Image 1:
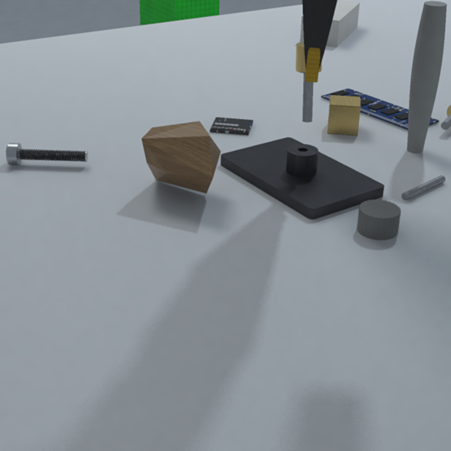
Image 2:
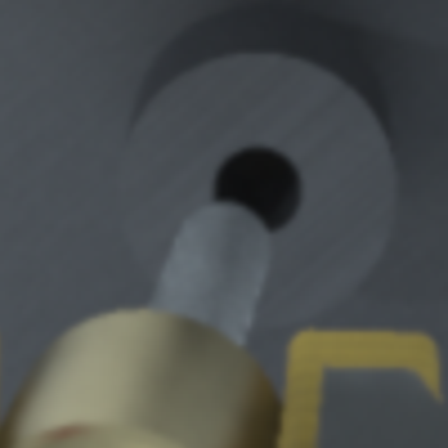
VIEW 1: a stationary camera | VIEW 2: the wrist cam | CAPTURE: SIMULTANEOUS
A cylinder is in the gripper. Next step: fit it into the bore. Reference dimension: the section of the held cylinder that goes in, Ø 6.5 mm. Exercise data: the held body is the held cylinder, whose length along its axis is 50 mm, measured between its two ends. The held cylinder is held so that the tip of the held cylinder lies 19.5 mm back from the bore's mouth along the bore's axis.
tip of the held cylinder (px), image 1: (307, 121)
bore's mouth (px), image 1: (302, 149)
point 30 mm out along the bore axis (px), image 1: (305, 106)
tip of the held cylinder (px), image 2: (223, 249)
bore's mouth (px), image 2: (257, 190)
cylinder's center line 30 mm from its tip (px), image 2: (158, 426)
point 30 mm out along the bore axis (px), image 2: (250, 323)
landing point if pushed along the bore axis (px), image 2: (230, 169)
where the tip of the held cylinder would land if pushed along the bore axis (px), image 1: (305, 148)
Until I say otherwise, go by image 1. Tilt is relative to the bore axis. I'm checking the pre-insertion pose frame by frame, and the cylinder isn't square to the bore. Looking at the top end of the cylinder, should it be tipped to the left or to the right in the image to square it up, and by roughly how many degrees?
To the right, about 2°
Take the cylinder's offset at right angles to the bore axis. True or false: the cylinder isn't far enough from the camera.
False
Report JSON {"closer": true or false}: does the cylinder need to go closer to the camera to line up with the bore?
{"closer": true}
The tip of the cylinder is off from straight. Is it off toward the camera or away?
toward
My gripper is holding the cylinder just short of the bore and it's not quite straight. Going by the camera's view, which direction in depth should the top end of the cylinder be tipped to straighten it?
Toward the camera
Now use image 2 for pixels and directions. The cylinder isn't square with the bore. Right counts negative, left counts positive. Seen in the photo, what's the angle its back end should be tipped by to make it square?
-6°
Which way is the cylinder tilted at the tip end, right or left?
Right
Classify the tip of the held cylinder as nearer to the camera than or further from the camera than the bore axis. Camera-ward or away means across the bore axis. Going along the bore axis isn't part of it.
nearer
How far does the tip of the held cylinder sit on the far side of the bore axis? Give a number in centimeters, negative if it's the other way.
-0.15
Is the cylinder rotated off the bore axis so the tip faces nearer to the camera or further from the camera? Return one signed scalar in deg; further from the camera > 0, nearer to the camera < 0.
-3
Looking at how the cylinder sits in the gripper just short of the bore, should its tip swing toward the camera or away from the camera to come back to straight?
Its tip should swing 3° away from the camera.
